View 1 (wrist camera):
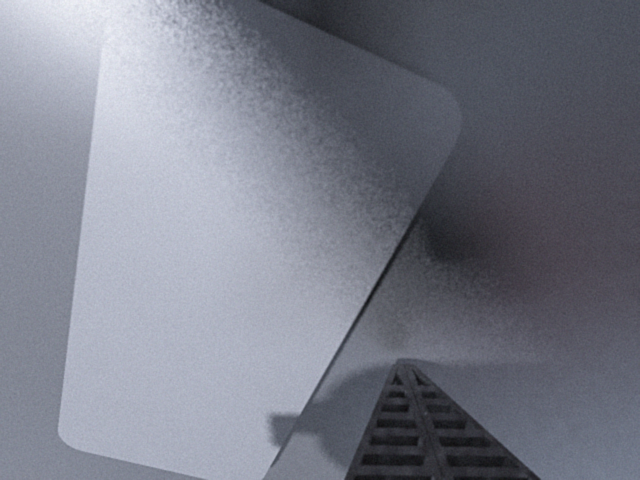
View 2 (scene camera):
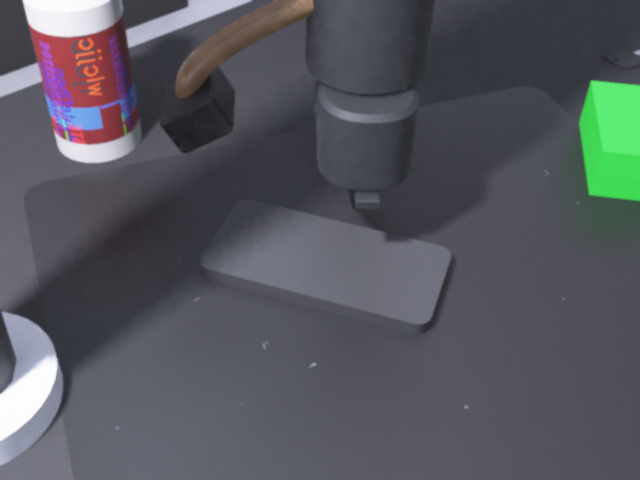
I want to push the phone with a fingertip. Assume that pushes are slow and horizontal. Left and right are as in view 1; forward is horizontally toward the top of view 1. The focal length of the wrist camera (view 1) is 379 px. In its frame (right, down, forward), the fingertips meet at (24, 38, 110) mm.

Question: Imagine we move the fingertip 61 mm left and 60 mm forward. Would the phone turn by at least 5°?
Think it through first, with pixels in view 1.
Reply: The push goes from (402, 369) to (149, 168).
In view 1, it goes mostly left.
The center of mass is at (216, 308).
The push's line passes above the center of mass.
Pushing left, above the center of mass, turns it counterclockwise.
Answer: Yes.

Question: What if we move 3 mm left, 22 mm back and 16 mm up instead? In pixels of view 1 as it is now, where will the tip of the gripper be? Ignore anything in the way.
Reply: (394, 471)

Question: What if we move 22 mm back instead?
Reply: (395, 418)
